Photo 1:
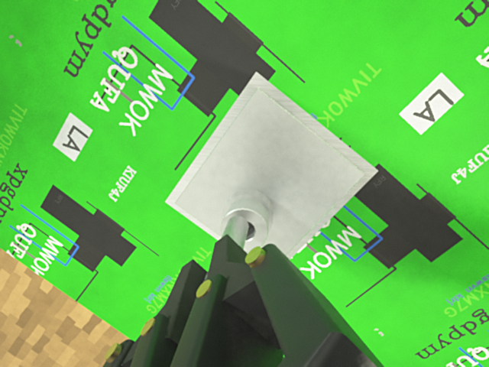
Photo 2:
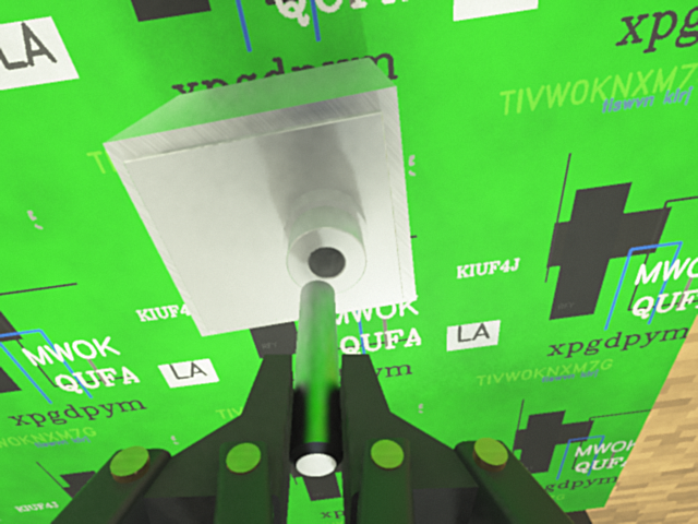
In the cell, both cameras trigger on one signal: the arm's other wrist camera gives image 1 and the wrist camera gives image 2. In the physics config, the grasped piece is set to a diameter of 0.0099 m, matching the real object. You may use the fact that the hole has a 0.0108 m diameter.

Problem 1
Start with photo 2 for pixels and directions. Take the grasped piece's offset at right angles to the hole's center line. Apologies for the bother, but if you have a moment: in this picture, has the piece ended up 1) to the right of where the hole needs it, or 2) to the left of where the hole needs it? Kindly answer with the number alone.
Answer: 2
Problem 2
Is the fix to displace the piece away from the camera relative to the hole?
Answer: No
